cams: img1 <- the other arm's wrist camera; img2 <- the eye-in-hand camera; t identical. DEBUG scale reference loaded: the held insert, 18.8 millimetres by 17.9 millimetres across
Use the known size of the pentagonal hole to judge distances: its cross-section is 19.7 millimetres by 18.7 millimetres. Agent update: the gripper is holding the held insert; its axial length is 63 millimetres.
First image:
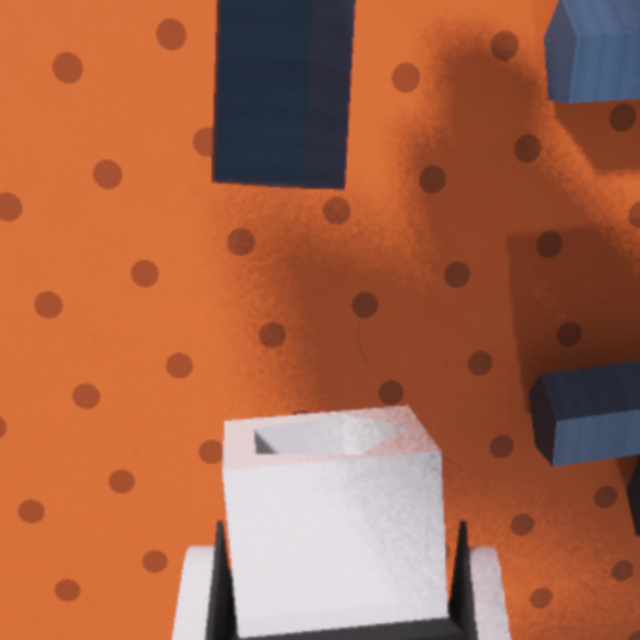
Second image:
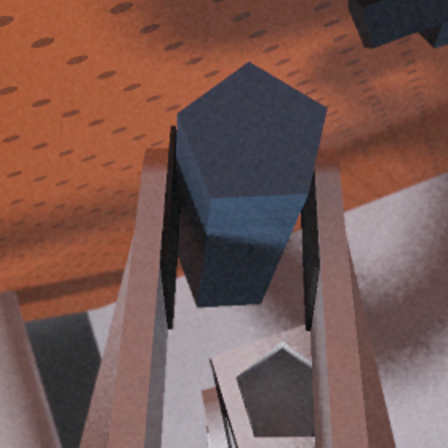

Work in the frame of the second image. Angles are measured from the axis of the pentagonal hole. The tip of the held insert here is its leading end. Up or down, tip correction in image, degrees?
Up 5°
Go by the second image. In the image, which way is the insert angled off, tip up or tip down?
Tip down
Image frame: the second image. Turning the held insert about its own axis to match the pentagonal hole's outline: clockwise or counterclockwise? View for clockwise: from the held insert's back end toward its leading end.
clockwise
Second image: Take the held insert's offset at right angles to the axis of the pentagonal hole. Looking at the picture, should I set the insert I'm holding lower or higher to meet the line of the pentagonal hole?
lower
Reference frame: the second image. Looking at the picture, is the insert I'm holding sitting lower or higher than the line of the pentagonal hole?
higher
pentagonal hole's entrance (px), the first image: [324, 434]
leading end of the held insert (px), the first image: [272, 185]
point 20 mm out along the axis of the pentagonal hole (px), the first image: [312, 267]
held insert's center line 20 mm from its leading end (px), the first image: [279, 28]
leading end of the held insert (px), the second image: [226, 262]
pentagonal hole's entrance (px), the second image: [283, 393]
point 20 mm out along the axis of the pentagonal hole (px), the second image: [284, 389]
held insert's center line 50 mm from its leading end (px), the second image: [246, 170]
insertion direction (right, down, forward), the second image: [0.03, 0.37, 0.93]
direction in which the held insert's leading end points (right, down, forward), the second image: [-0.07, 0.44, 0.89]
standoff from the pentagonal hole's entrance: 28.9 mm
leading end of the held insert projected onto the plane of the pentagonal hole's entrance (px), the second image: [233, 284]
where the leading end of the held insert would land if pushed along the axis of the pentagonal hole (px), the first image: [289, 395]
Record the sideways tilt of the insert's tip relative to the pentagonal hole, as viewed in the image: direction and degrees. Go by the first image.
Left, 7°
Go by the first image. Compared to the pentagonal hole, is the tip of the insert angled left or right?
Left.
